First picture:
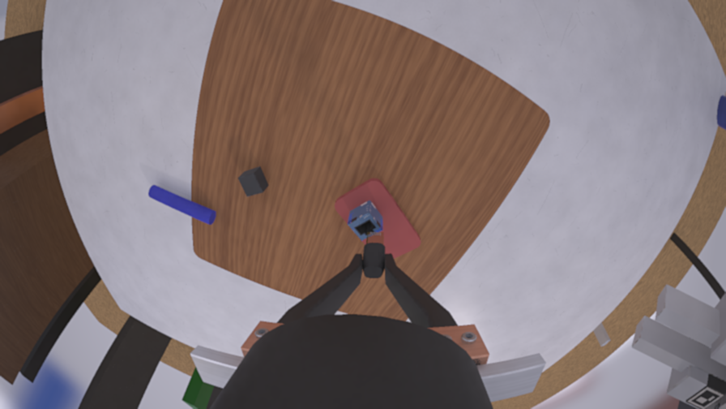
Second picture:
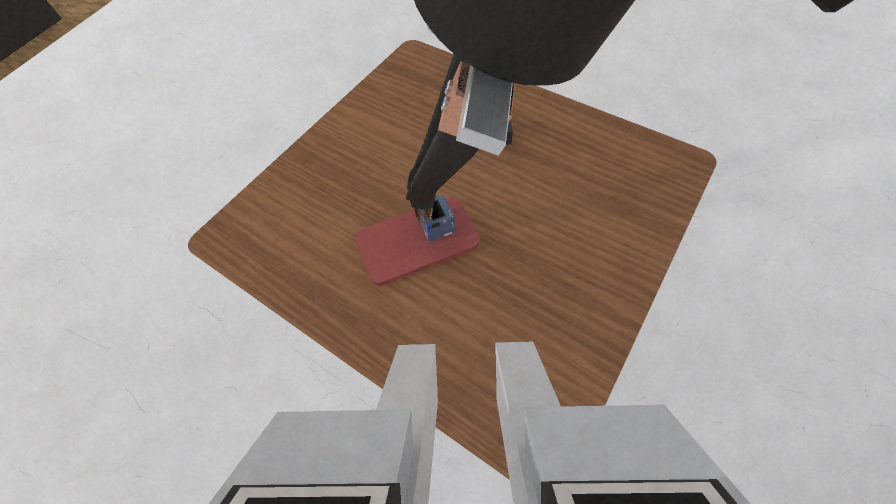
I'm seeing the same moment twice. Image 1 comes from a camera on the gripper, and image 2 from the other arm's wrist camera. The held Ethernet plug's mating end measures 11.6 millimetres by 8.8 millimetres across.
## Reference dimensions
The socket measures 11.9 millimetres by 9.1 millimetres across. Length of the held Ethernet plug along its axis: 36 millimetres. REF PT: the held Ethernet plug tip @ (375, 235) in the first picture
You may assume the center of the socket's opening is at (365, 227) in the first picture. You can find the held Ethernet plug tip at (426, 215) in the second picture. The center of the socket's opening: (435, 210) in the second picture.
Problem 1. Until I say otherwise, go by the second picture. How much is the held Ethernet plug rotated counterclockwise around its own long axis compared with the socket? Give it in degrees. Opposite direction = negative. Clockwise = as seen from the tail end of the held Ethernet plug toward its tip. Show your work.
Across its tip, its midline runs from (418, 215) to (433, 216)
Matched to the socket, that would run from (419, 218) to (432, 213)
So it's rolled about 31° clockwise
Final answer: -31
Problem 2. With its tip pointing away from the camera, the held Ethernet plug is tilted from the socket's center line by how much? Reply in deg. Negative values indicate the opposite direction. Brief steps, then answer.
Tip at (426, 215)
10 mm back along its center line: (424, 205)
If it were straight, that would be at (424, 205)
The difference has a component of 0.5 px away from the camera
At about 1.4 px/mm, that's 0.5 / 1.4 = 0.4 mm
Its tail end leans asin(0.4 / 10) = 2° that way, so its tip points toward the camera
Final answer: -2
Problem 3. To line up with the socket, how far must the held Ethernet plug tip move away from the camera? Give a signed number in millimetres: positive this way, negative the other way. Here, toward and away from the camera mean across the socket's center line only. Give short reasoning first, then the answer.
The second picture: tip at (426, 215), socket at (435, 210)
The first picture: tip at (375, 235), socket at (365, 227)
Let g be the gap along the axis, d the offset away from the second picture's camera, and s the offset to the right in the second picture
s ≈ -5.9 mm
In the second picture it looks -2.7 mm out along the axis: 0.58 g + 0.81 d + 0.02 s = -2.7
In the first picture it looks 8.0 mm across the axis (right is positive): -0.92 d - 0.38 s = 8.0
Solving: g = 4.3 mm, d = -6.3 mm
Final answer: 6.3
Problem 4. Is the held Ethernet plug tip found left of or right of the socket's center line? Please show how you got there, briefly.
Tip at (426, 215), socket at (435, 210)
Gap along the axis ≈ 4.2 mm
Pushed straight in, it lands at (426, 219)
Its miss has a component of 9.7 px left
Scale that way ≈ 1.64 px/mm
Offset = 9.7 / 1.64 = 5.9 mm
Final answer: left
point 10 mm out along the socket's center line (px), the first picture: (364, 236)
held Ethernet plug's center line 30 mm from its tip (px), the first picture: (373, 265)
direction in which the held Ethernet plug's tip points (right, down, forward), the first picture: [0.08, -0.54, 0.84]
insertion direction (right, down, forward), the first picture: [0.06, -0.51, 0.86]
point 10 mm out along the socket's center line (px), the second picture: (434, 200)
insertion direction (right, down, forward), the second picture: [0.05, 0.52, 0.86]
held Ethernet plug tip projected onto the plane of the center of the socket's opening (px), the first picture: (375, 231)
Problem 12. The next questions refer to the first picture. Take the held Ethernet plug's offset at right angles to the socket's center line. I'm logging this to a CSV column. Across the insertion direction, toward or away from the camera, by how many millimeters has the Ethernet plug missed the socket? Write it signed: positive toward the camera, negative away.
-3.4
